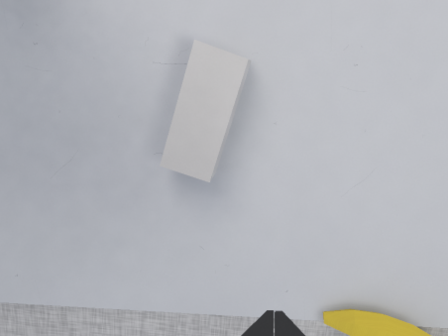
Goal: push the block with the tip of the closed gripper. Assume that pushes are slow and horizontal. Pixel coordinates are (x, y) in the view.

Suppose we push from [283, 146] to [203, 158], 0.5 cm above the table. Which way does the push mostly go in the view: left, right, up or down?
left

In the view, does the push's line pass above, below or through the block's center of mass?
Below it

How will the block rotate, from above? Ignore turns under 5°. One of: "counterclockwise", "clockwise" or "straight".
clockwise
